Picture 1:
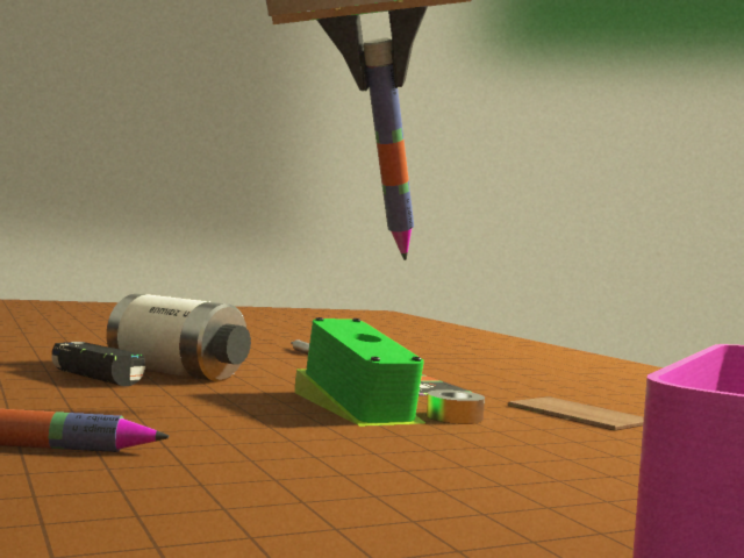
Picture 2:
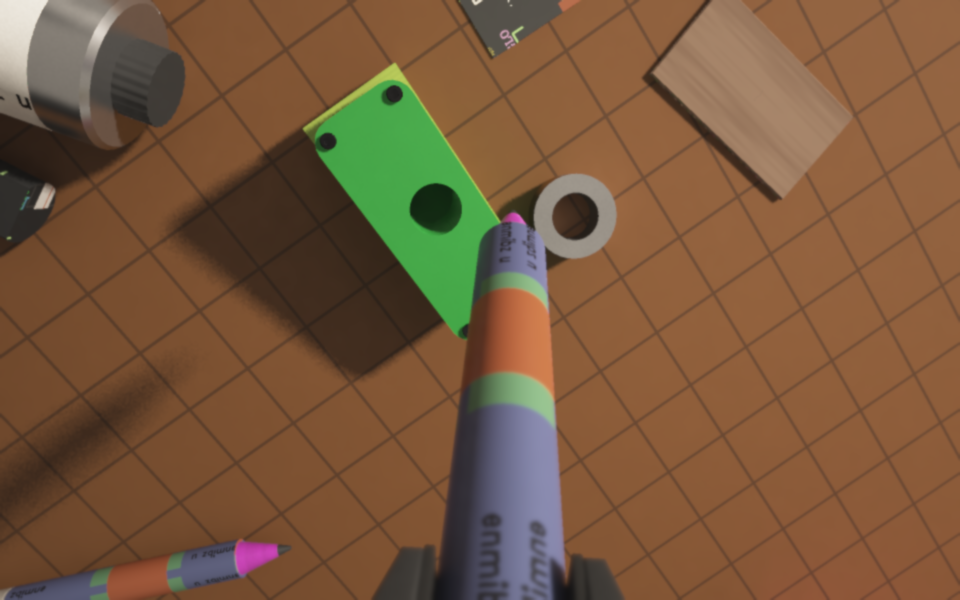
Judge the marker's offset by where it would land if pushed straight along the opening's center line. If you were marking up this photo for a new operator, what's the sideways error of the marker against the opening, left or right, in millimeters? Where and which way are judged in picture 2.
Right, 16 mm
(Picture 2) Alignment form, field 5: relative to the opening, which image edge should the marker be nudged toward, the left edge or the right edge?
Left edge
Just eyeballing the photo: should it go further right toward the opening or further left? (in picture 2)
It should go further left.
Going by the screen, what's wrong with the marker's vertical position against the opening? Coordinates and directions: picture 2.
It's high
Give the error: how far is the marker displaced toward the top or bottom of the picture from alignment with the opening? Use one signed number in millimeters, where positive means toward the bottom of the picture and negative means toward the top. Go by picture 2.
-8 mm
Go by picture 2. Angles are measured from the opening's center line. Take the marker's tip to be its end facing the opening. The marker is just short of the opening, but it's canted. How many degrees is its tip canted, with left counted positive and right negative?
-13°
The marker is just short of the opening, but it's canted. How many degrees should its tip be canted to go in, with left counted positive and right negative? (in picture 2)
+13°
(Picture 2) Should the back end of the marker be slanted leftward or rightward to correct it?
It should be slanted rightward.
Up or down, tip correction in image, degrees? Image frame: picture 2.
Down 15°
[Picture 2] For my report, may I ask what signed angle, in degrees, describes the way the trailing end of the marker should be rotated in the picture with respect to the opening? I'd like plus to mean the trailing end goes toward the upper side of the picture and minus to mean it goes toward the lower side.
+15°
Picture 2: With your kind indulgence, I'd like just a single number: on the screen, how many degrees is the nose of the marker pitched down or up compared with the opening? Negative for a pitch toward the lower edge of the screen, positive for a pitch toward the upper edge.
+15°
